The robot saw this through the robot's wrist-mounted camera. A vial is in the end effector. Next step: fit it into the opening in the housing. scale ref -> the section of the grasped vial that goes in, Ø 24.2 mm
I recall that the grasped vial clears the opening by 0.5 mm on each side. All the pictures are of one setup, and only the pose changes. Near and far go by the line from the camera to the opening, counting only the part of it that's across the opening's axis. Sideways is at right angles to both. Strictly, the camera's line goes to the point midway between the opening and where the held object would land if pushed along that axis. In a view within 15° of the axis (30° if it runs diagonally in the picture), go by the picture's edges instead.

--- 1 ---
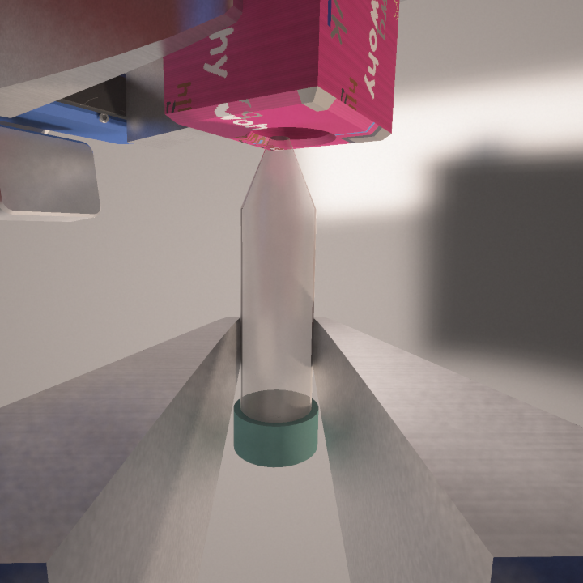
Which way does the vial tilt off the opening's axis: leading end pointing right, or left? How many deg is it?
0 deg
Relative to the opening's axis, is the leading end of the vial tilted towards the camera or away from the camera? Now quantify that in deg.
2 deg away
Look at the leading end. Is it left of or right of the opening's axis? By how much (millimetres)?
3.6 mm left
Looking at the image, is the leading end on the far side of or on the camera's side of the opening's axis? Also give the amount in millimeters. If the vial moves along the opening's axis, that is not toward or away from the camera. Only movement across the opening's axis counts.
5.0 mm to the camera's side
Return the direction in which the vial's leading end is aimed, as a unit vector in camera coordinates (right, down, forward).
[0.02, -0.99, -0.14]

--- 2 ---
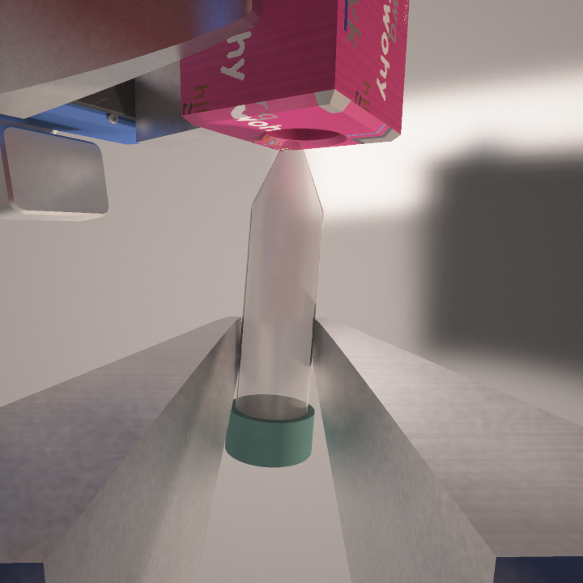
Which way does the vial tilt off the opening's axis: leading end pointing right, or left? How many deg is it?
4 deg right
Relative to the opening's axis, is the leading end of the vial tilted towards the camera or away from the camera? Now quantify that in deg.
8 deg away
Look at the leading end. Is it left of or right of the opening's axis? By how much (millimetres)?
3.1 mm left
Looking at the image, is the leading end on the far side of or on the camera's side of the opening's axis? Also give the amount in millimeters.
0.3 mm to the camera's side
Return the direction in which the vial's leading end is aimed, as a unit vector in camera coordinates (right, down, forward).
[0.08, -1.00, -0.03]

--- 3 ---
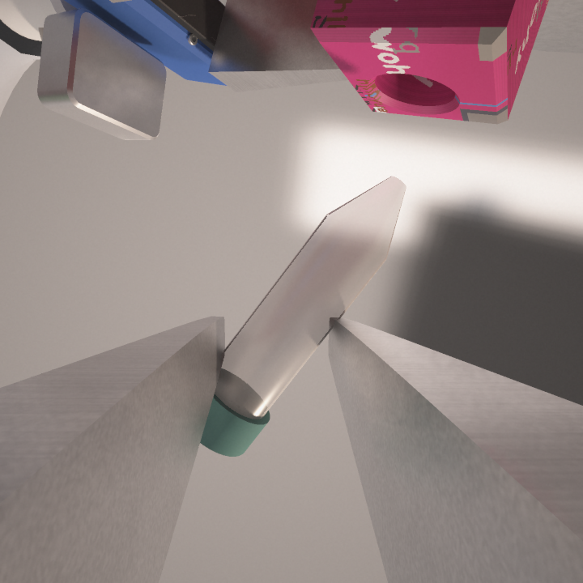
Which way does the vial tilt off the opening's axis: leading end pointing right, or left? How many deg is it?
21 deg right
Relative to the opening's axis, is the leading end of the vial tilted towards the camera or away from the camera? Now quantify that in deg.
6 deg away
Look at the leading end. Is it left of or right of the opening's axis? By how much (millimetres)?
3.9 mm right
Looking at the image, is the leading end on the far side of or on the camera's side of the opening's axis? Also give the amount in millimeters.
2.1 mm to the camera's side
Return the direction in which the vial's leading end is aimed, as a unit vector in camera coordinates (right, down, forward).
[0.60, -0.79, -0.10]

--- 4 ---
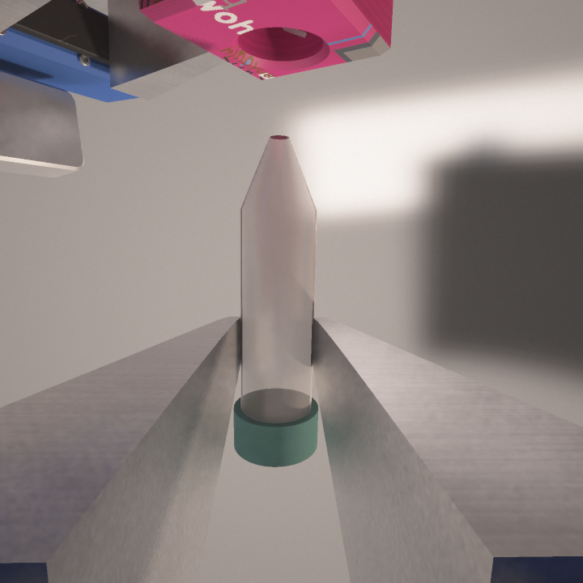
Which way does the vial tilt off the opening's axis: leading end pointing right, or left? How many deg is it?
0 deg
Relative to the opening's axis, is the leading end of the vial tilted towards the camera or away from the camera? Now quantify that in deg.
0 deg
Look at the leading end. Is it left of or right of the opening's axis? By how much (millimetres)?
0.0 mm
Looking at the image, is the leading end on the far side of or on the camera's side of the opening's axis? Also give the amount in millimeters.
0.0 mm
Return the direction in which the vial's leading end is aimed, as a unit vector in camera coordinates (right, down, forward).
[0.02, -0.98, -0.17]

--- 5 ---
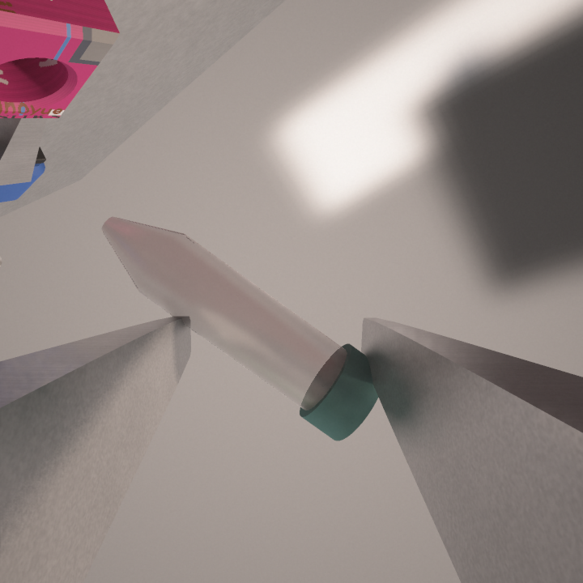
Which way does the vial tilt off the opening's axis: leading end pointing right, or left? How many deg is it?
27 deg left
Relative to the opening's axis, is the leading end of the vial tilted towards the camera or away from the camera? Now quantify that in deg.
15 deg away
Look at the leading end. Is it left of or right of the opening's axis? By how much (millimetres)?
2.5 mm right
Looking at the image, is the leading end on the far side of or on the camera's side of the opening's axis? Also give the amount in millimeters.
2.1 mm to the camera's side
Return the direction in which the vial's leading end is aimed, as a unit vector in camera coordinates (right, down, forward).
[-0.81, -0.59, -0.04]

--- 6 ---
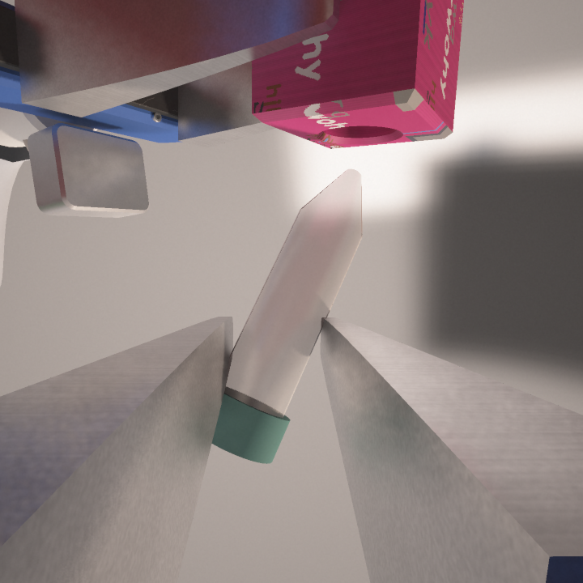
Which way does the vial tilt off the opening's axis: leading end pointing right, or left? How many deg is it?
20 deg right
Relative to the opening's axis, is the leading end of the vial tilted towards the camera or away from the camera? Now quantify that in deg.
25 deg away
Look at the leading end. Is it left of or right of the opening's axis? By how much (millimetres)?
1.3 mm left
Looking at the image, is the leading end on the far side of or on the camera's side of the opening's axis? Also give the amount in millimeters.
6.3 mm to the far side
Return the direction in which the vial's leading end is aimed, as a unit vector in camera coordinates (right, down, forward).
[0.41, -0.89, 0.19]

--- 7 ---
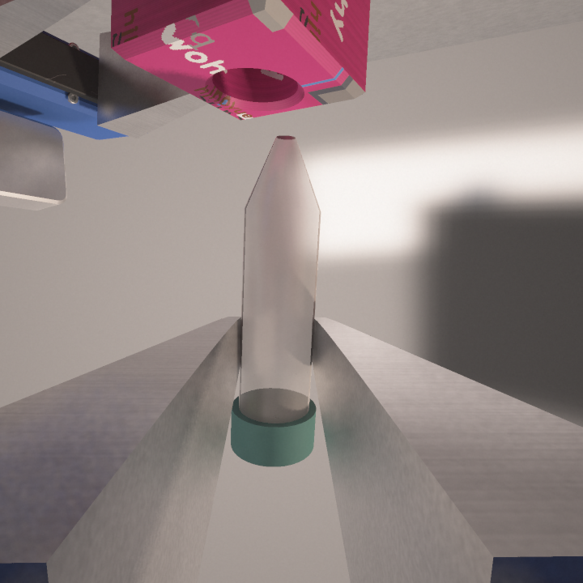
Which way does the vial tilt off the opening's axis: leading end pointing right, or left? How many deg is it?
0 deg
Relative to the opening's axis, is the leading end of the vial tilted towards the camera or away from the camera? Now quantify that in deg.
6 deg towards
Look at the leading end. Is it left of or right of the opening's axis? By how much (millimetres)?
9.7 mm right
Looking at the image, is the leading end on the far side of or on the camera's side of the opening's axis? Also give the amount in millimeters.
2.0 mm to the far side
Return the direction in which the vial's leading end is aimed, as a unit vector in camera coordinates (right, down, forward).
[0.05, -0.98, -0.17]

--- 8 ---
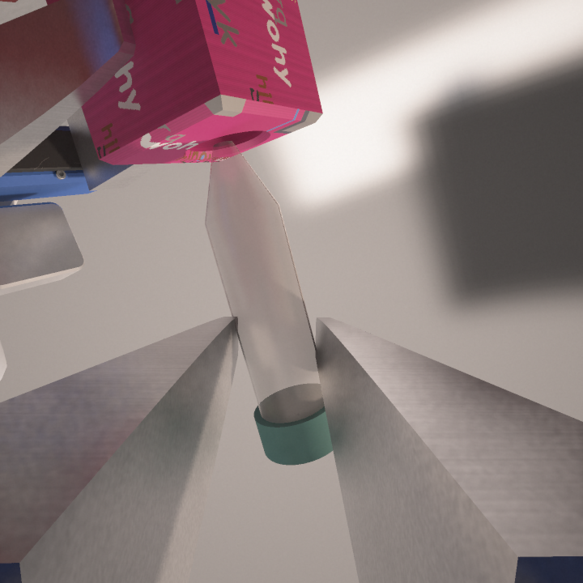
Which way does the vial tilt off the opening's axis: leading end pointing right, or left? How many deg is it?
0 deg
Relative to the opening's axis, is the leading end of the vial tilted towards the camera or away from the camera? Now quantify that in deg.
0 deg
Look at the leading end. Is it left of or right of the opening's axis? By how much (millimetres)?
1.3 mm left
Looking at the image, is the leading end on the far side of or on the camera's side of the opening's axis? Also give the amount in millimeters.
9.3 mm to the camera's side
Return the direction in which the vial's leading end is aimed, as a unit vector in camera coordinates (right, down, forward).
[-0.25, -0.95, -0.18]
